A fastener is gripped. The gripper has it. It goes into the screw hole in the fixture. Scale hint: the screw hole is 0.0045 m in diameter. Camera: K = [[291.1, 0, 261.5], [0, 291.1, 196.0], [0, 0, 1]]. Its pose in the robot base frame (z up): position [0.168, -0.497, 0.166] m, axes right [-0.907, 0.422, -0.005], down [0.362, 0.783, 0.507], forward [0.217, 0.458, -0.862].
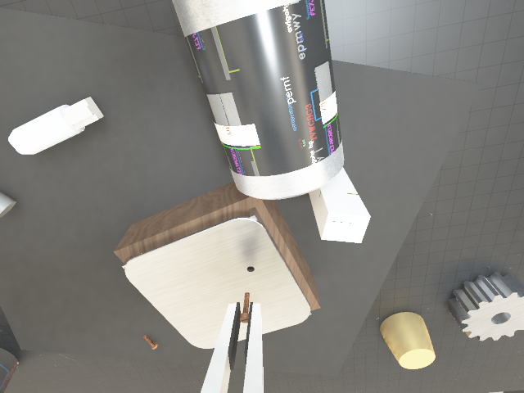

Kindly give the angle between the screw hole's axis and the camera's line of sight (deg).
44.5

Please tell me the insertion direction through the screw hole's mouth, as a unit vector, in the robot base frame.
[0.00, 0.00, -1.00]

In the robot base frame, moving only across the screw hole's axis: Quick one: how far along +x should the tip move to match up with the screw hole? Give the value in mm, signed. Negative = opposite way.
-4.9

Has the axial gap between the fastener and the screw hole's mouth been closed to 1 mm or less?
no

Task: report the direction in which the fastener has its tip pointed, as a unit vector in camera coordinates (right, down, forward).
[0.03, -0.51, 0.86]

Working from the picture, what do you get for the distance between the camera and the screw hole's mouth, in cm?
17.8 cm

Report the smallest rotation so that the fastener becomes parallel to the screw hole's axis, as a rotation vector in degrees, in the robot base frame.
[0, -2, 0]

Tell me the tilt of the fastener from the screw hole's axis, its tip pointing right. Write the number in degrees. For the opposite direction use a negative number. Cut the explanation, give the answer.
+1.7

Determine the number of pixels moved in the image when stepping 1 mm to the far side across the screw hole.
1.2

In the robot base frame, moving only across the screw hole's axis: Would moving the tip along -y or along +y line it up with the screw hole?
-y

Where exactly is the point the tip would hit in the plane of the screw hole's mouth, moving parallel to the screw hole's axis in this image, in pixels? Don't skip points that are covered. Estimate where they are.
(248, 278)

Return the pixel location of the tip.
(247, 293)

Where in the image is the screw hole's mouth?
(250, 269)

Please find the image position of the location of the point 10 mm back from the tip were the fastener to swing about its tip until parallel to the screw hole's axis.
(246, 308)

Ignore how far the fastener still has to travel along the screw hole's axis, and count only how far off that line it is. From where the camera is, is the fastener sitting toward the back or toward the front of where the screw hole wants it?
back

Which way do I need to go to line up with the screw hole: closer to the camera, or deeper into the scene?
Closer to the camera.
